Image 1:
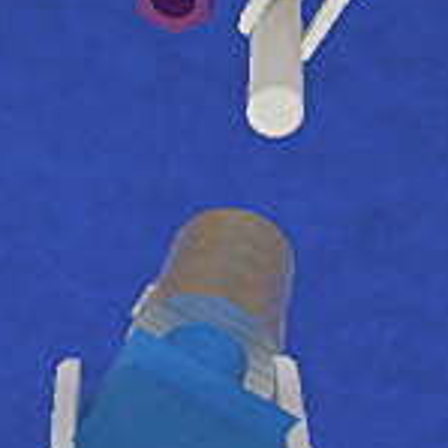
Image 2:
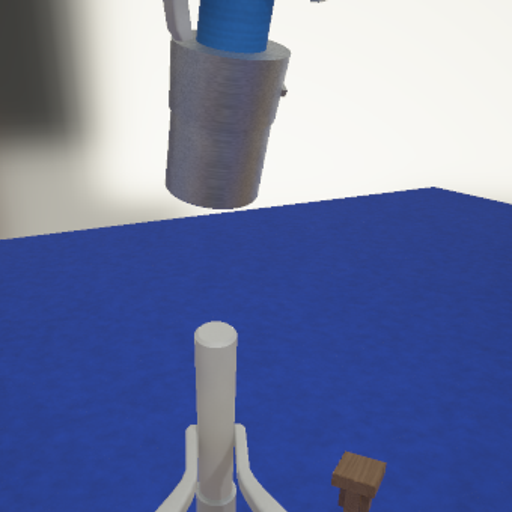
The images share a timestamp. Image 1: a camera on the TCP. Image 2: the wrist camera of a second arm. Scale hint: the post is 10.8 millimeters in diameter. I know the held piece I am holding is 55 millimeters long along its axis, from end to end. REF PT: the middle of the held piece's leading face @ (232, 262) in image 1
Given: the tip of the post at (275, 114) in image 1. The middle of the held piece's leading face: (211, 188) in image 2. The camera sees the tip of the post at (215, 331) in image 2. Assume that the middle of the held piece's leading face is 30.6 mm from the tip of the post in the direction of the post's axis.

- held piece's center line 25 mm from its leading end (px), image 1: (207, 342)
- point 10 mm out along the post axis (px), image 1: (275, 139)
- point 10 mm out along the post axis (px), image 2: (215, 298)
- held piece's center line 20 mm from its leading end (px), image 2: (223, 97)
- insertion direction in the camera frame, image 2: [0.03, 0.75, 0.66]
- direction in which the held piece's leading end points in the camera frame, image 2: [-0.11, 0.74, 0.66]
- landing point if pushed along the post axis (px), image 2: (212, 298)
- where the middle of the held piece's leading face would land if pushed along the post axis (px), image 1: (238, 174)
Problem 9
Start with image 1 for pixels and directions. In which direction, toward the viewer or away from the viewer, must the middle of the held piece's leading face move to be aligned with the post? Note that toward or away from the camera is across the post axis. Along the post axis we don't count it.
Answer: toward
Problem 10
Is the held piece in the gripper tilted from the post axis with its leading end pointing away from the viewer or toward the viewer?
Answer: away
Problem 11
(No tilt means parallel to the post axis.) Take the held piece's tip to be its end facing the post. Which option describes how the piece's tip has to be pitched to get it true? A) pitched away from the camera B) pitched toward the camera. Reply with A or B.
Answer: B
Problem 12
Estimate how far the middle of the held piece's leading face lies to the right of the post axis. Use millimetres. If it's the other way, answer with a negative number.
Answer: -7
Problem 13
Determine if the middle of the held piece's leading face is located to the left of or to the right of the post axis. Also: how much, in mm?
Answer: left, 7 mm
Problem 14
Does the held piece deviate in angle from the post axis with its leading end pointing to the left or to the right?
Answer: right
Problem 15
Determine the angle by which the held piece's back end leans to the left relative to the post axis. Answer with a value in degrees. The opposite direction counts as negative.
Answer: 7
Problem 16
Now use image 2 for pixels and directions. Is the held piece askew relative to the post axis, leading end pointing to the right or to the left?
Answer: left
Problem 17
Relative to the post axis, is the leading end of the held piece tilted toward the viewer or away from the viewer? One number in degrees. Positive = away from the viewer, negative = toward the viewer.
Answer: 0
